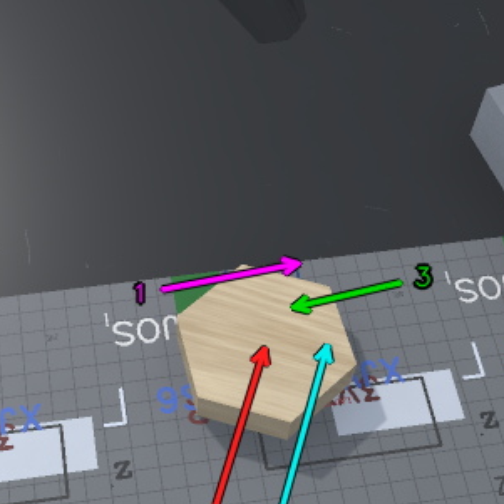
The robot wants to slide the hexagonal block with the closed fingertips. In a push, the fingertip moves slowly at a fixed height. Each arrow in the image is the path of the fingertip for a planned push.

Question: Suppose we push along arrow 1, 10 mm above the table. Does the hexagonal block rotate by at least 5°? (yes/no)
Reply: yes

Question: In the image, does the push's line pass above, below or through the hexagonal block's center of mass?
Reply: Above it

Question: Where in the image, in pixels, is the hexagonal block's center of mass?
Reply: (264, 350)

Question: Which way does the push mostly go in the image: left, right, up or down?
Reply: right
